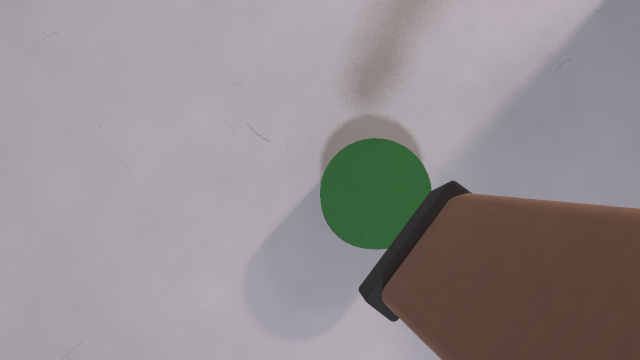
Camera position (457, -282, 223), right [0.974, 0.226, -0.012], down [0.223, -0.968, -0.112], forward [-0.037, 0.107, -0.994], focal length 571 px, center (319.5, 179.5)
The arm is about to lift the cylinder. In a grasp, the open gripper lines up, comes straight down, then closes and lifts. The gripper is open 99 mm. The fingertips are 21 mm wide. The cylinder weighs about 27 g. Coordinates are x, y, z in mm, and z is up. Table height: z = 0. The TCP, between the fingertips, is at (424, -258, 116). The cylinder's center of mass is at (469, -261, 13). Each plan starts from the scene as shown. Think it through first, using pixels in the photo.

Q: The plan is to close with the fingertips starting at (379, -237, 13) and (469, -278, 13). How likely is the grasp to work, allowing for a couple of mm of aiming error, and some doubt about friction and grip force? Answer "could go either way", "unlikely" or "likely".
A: Open fingertips: (152, 82) and (361, 241)
Their height above the table: 13 mm
Way in: a finger hits the cylinder at (383, 216).
Answer: unlikely

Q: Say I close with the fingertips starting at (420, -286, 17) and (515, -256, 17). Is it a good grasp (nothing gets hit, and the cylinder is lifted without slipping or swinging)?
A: Open fingertips: (225, 232) and (499, 211)
Their height above the table: 17 mm
Way in: clear.
The fingers overlap it by 8 mm from their tips.
Width at the pads: 38 mm
Once gripped, the pads press on it head-on.
Weight: about 27 g
Center of mass: (372, 196), 10 mm horizontally from the middle of where it's gripped
The pads can hold that.
Answer: Yes
